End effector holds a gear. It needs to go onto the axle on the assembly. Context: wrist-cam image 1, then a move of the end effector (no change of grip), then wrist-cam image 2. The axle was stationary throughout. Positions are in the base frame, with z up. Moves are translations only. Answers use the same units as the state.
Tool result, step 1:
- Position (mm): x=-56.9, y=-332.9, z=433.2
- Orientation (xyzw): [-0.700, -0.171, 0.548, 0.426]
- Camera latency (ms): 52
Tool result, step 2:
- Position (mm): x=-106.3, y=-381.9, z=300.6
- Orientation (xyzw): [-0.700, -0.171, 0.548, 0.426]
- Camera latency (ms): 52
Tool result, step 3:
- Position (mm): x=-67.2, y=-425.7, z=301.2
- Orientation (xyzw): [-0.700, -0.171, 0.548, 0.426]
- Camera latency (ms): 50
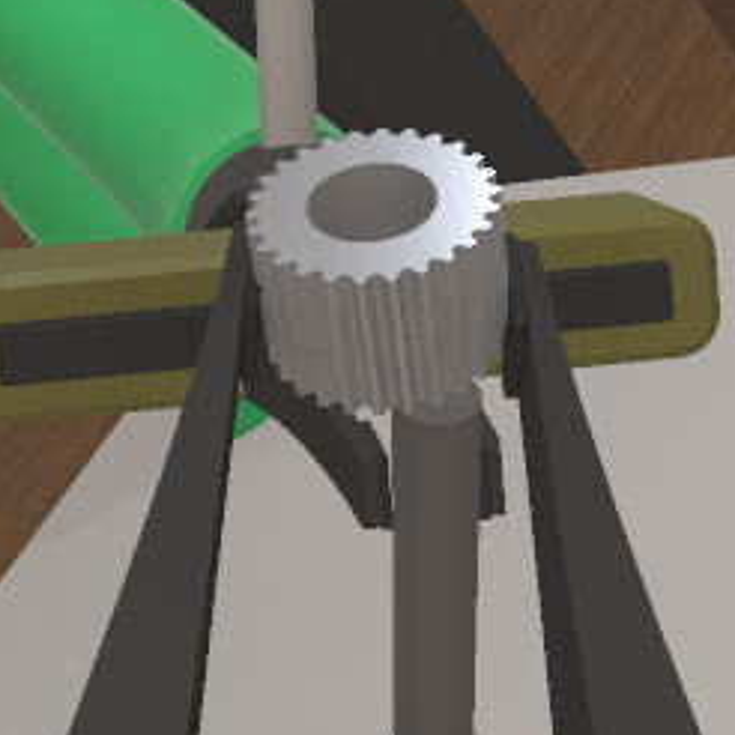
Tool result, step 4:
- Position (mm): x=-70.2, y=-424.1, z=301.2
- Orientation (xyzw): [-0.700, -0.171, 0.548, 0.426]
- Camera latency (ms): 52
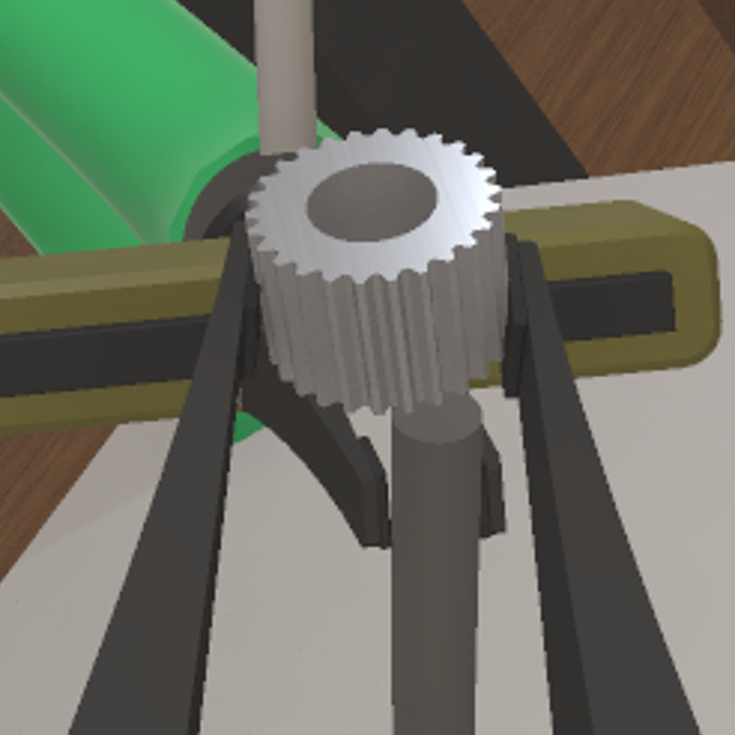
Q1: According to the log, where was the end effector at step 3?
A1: x=-67.2, y=-425.7, z=301.2

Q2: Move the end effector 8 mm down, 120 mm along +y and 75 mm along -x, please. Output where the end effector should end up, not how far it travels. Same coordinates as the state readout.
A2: x=-145.2, y=-304.1, z=293.2

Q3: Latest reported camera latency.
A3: 52 ms
